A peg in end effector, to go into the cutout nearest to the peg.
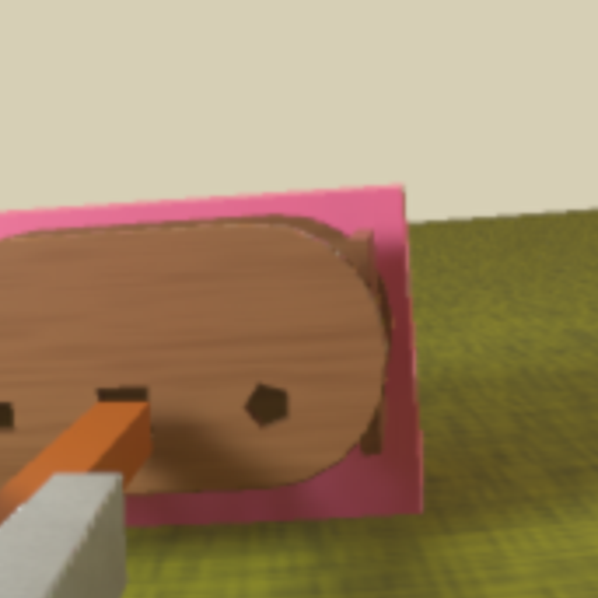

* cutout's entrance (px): (124, 413)
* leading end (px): (125, 427)
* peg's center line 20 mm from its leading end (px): (99, 455)
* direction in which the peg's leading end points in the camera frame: [0.00, -0.02, 1.00]
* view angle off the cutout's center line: 16°
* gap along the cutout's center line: 5.8 mm
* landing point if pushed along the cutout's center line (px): (133, 419)
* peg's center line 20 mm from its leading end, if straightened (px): (92, 456)
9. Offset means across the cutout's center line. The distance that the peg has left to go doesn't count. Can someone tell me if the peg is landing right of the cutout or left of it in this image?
It's landing right of it.
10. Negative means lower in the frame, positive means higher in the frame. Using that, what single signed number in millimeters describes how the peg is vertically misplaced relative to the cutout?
-0.9 mm
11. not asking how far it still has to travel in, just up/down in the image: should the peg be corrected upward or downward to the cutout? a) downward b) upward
b
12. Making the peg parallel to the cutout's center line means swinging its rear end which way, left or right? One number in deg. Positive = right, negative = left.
-3
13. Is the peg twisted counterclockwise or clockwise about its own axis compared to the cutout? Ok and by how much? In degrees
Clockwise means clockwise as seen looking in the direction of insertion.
3° clockwise
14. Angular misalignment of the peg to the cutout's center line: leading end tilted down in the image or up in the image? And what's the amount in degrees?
0°
